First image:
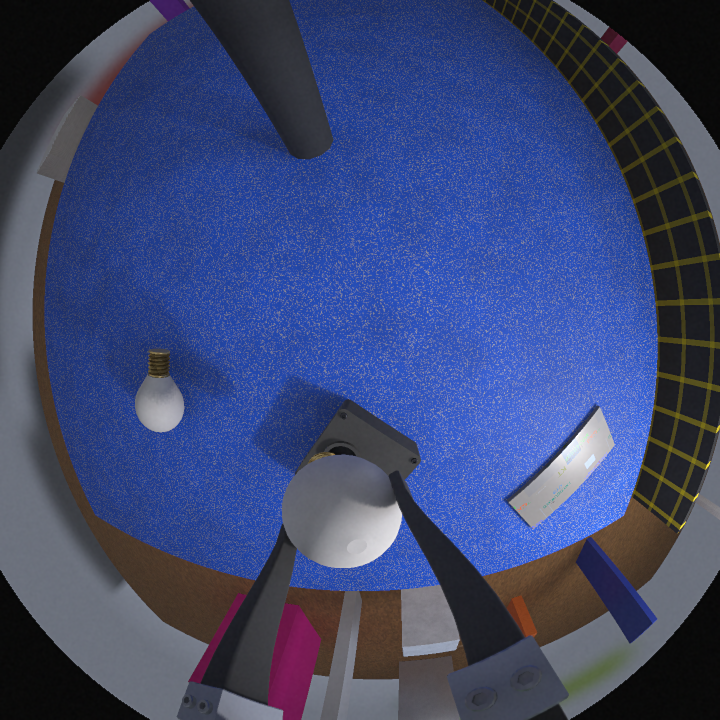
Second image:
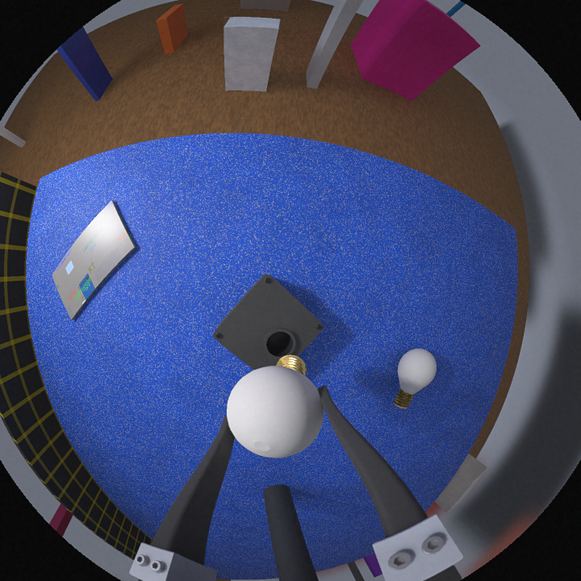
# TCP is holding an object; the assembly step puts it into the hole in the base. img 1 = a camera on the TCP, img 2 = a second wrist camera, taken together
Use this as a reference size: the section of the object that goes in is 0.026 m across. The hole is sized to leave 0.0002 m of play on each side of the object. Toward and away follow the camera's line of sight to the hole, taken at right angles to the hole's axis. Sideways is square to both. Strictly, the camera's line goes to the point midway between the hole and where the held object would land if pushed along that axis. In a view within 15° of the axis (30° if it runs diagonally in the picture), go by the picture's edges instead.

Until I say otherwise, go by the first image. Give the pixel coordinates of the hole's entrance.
x=341, y=460

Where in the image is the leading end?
x=324, y=467

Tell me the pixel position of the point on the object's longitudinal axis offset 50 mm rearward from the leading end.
x=337, y=501

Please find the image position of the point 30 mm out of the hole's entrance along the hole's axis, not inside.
x=335, y=479

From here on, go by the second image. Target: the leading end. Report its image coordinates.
x=291, y=367

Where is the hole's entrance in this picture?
x=279, y=344

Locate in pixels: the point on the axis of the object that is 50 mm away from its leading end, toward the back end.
x=278, y=402

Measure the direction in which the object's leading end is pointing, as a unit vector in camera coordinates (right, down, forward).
[0.17, -0.14, 0.97]

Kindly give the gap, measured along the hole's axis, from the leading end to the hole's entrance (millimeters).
31.1 mm

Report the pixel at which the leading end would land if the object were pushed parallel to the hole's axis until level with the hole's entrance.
x=285, y=354

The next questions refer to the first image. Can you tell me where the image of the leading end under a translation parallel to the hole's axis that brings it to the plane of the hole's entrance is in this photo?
x=332, y=448

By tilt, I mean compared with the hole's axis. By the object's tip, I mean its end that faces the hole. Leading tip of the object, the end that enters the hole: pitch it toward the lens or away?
Toward the lens

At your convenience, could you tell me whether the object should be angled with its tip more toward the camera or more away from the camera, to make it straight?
Toward

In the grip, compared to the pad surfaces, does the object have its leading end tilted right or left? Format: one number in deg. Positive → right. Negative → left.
-14

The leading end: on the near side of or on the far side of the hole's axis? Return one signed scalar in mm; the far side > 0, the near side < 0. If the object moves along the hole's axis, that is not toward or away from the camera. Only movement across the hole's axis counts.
-7.1

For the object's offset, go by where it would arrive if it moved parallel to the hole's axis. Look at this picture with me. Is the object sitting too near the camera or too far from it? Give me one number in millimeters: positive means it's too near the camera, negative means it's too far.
+7.1 mm

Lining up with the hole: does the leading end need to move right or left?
Right

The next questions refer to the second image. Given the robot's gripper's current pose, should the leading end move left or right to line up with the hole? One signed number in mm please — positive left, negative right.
+0.8
